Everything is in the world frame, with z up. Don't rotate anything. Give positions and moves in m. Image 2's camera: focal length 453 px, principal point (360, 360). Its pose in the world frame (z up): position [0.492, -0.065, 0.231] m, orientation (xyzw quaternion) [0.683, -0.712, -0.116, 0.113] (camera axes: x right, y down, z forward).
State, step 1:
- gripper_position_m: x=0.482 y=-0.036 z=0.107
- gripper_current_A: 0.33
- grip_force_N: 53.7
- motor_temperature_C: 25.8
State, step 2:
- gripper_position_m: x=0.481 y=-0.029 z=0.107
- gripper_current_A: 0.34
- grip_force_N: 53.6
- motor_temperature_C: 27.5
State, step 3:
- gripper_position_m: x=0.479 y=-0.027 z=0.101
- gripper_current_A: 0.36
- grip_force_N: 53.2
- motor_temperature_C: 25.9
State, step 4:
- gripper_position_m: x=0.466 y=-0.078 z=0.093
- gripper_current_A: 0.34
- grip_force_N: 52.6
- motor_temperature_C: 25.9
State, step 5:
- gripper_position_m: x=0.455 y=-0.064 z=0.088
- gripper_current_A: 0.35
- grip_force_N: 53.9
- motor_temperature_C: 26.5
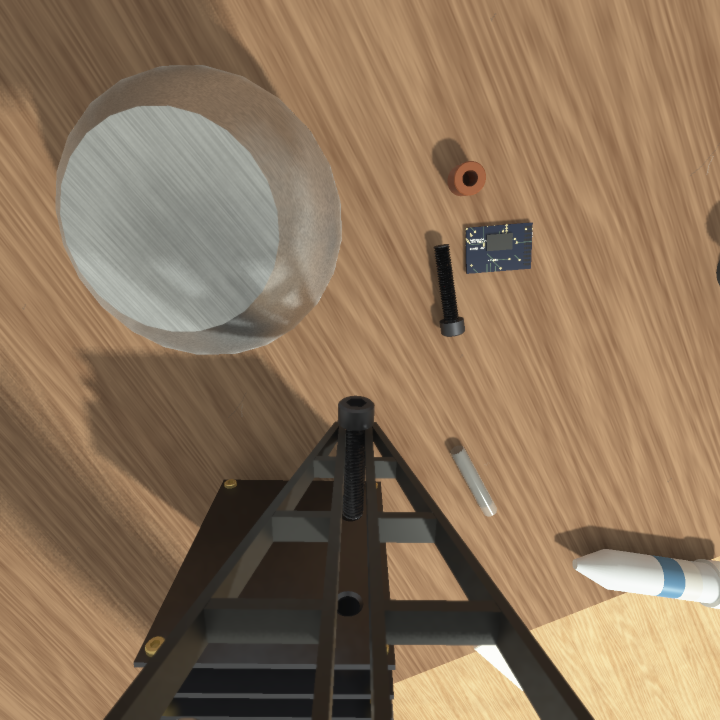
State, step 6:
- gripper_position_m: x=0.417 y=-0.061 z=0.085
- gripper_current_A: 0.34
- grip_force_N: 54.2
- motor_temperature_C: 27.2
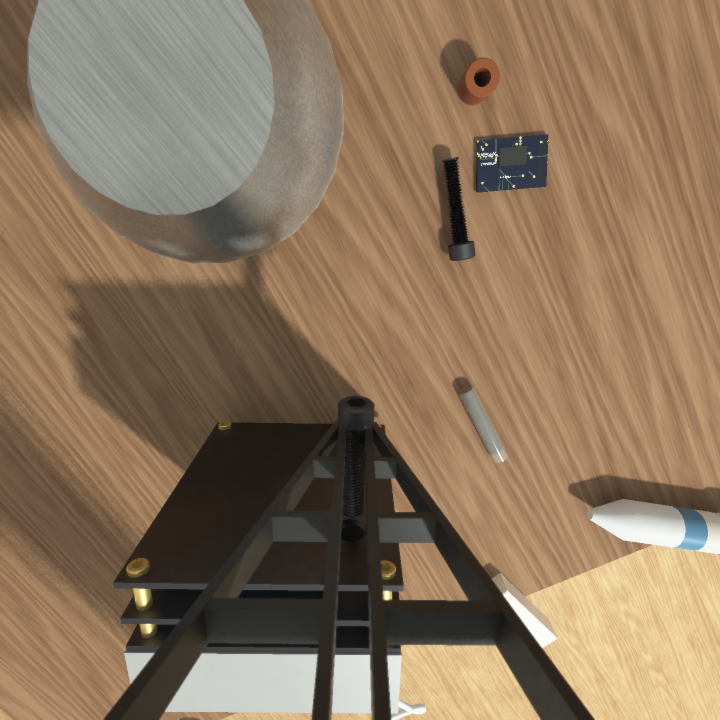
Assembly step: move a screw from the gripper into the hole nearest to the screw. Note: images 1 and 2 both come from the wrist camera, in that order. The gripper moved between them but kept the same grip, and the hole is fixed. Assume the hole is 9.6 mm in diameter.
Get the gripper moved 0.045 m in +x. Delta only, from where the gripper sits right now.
x=0.045 y=0.000 z=0.000
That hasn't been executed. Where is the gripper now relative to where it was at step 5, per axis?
x=-0.038 y=0.003 z=-0.003
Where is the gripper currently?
x=0.417 y=-0.061 z=0.085
